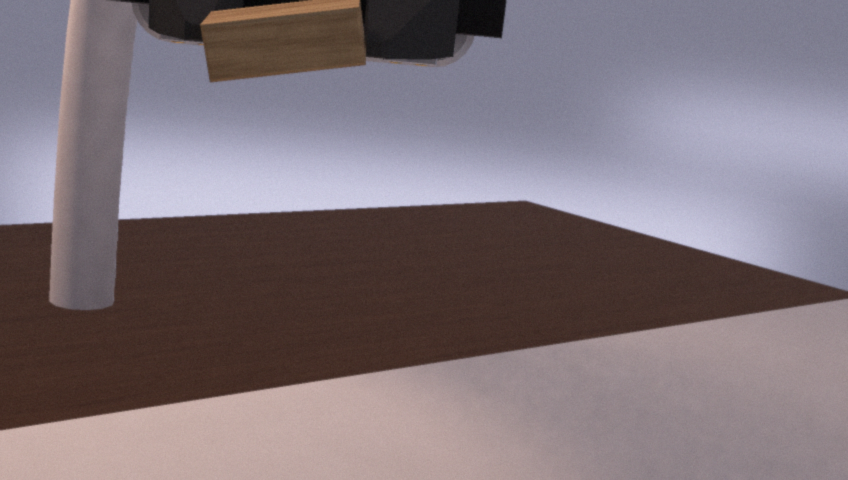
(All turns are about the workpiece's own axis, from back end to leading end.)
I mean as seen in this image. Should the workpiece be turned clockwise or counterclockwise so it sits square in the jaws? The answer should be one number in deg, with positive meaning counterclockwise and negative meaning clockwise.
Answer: -12
